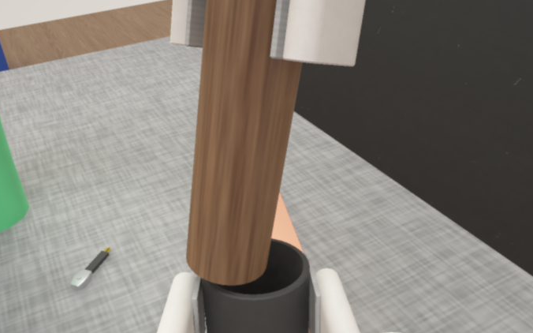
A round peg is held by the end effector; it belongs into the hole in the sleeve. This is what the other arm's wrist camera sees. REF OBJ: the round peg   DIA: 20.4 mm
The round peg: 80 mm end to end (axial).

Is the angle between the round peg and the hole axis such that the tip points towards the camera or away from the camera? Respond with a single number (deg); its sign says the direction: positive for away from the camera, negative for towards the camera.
4.1
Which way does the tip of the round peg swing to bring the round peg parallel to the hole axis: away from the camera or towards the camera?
towards
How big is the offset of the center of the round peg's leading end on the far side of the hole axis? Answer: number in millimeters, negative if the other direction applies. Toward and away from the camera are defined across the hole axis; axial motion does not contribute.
-3
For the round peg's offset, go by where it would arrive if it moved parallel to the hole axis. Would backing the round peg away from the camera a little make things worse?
No
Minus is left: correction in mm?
7 mm
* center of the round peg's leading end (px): (226, 258)
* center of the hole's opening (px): (255, 264)
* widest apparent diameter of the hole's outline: 96 px
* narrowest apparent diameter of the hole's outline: 55 px
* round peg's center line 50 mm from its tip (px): (251, 62)
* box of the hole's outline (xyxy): [206, 239, 303, 294]
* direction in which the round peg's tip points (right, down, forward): [-0.12, 0.87, 0.48]
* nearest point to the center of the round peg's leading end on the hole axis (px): (254, 249)
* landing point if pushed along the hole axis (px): (227, 273)
